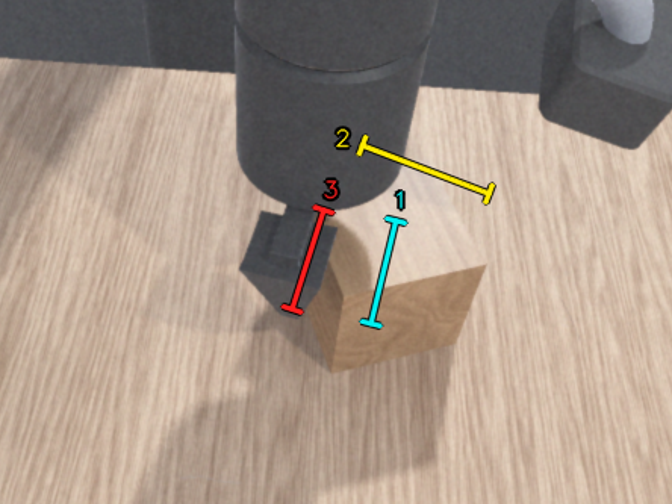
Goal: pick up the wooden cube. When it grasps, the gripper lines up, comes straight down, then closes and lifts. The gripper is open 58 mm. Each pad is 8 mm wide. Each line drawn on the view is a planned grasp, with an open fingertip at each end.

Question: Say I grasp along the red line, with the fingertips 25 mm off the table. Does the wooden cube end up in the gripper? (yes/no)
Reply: no
